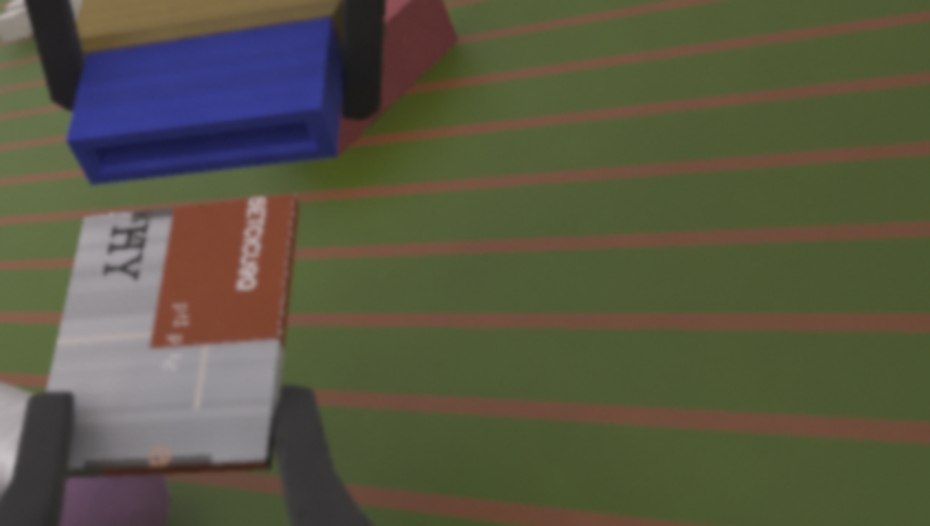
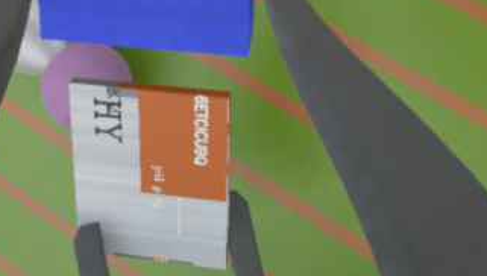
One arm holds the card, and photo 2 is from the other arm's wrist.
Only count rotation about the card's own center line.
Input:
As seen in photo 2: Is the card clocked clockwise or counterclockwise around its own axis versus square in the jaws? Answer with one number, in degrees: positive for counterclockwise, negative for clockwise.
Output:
-18
